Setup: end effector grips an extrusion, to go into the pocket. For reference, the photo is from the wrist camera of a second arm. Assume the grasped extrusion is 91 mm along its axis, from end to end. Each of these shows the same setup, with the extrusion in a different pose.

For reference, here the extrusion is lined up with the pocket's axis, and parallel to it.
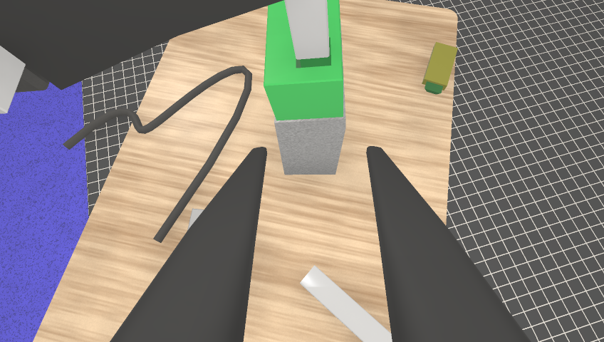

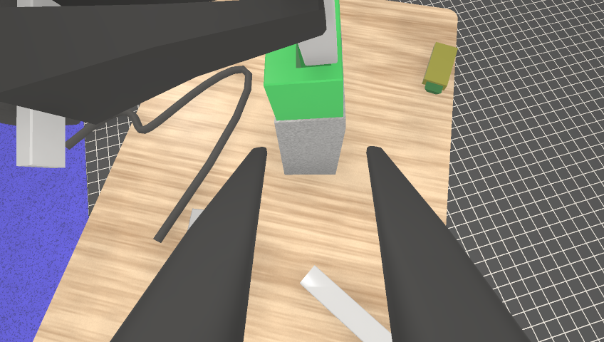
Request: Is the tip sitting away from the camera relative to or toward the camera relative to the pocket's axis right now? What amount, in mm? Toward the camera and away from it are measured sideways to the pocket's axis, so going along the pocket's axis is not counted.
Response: 0.5 mm toward
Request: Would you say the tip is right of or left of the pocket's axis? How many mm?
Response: 3.5 mm right
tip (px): [320, 48]
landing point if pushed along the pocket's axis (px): [320, 52]

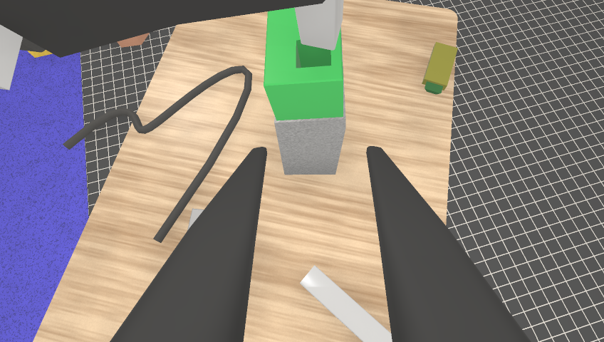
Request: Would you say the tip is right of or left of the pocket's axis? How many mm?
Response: 4.6 mm right
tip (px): [321, 30]
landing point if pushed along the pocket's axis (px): [323, 51]

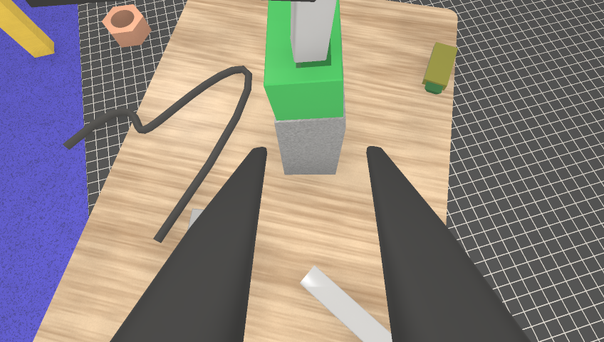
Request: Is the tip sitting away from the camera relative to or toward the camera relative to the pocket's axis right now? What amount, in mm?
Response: 1.5 mm away
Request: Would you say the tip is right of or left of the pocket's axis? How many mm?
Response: 2.1 mm left
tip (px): [308, 48]
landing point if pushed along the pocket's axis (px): [308, 50]

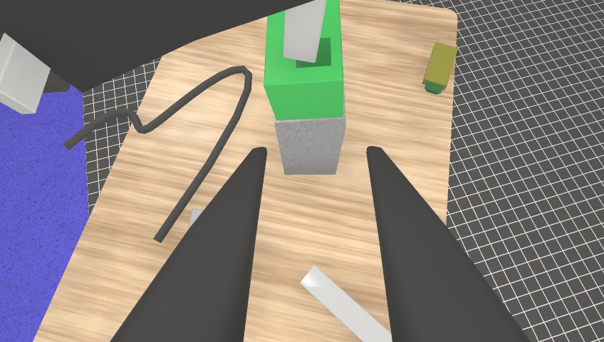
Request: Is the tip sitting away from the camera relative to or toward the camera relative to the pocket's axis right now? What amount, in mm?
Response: 2.2 mm away
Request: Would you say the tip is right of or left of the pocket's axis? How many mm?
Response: 5.0 mm left
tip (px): [301, 47]
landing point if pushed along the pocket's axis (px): [302, 50]

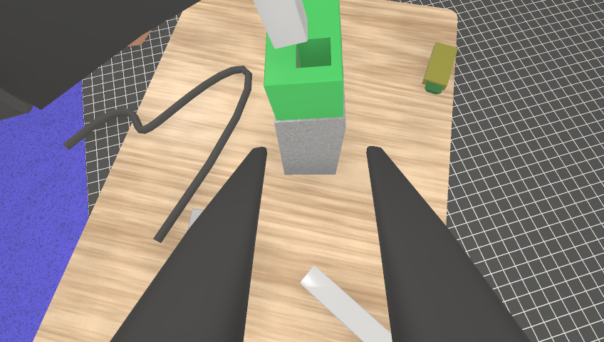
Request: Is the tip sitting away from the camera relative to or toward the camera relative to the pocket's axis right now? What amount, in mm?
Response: 1.4 mm away
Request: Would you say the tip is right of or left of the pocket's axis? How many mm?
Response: 8.6 mm left
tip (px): [290, 32]
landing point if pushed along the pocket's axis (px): [294, 53]

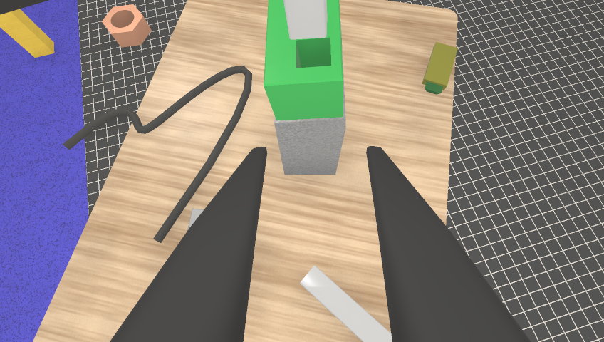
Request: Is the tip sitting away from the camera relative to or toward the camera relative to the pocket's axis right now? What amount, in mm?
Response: 1.9 mm toward
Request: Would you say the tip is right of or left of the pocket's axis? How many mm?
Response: 0.6 mm left
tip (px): [308, 26]
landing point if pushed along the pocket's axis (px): [312, 55]

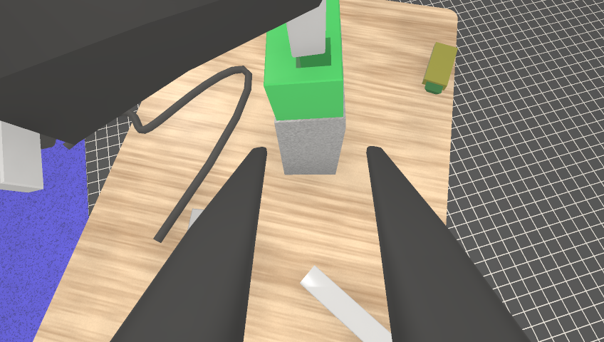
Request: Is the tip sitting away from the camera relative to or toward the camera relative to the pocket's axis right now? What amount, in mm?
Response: 1.7 mm away
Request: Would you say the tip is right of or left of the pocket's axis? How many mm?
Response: 2.2 mm left
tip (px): [306, 40]
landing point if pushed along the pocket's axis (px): [308, 50]
